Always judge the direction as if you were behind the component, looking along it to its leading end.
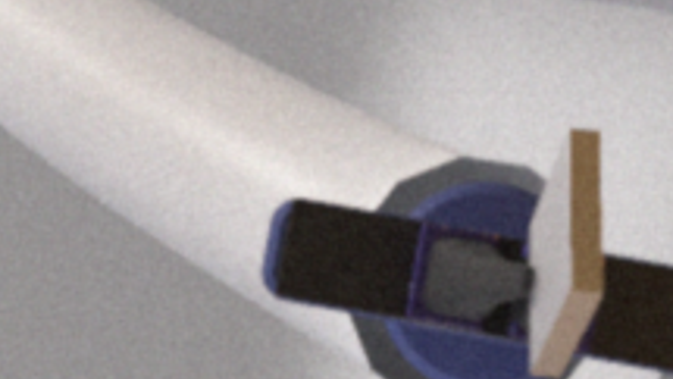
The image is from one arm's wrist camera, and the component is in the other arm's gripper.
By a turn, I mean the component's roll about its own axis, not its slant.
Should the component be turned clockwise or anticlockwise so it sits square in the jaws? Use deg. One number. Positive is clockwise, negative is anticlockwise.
-7
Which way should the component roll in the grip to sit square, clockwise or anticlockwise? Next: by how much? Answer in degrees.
anticlockwise, 7 degrees
